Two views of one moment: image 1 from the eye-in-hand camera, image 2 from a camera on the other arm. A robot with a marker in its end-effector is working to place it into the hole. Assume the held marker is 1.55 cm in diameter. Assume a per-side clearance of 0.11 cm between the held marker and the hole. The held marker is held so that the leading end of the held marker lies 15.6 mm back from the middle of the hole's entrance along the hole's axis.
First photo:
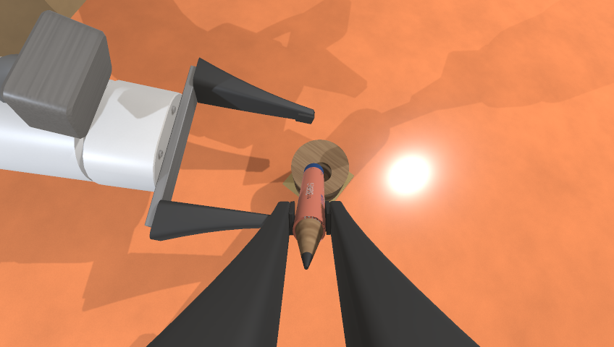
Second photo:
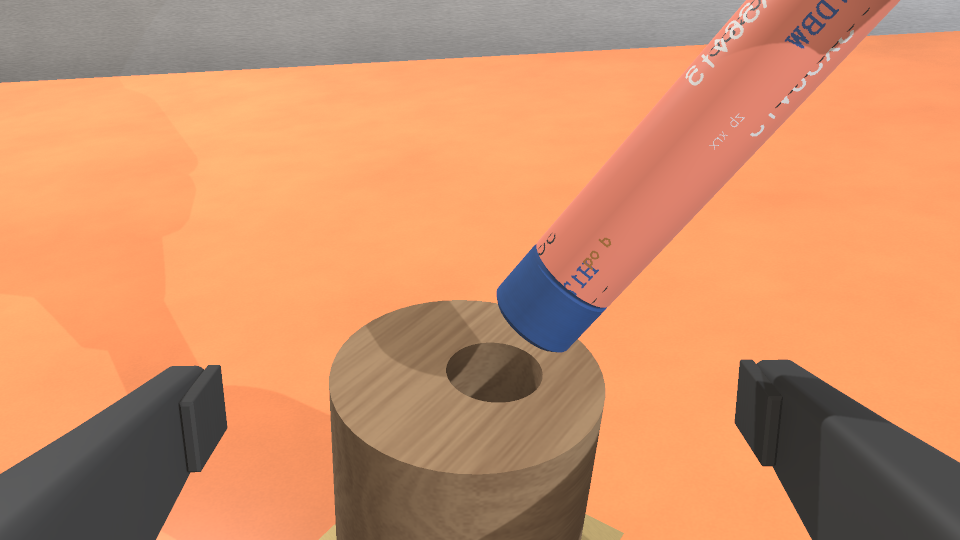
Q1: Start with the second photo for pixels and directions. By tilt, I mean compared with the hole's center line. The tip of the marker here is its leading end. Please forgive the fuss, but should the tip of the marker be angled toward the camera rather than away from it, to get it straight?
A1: No
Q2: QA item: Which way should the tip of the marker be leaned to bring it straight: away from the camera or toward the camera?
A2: The tip should be leaned 4° away from the camera.
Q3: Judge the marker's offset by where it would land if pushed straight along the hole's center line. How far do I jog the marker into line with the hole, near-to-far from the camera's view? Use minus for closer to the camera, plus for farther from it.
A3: +5.8 mm
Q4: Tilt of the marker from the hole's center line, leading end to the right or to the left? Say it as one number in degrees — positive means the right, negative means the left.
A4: -33
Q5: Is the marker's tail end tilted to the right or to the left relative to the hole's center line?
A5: Right
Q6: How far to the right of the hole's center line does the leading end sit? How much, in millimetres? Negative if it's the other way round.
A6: +5.4
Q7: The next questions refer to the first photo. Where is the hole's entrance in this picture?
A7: (321, 172)
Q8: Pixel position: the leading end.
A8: (313, 172)
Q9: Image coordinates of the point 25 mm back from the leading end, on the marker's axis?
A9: (312, 183)
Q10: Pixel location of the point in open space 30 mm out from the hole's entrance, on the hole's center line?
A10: (322, 161)
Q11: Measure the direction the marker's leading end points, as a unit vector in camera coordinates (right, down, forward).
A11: [0.04, -0.30, 0.95]
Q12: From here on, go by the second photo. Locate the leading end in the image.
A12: (529, 321)
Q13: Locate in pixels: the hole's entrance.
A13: (494, 371)
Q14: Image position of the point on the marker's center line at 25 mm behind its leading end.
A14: (628, 212)
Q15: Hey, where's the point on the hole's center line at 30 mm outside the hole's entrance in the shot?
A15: (506, 226)
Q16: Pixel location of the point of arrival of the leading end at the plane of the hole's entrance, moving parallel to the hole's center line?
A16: (522, 394)
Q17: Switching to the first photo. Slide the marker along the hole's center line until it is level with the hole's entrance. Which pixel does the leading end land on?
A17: (313, 176)
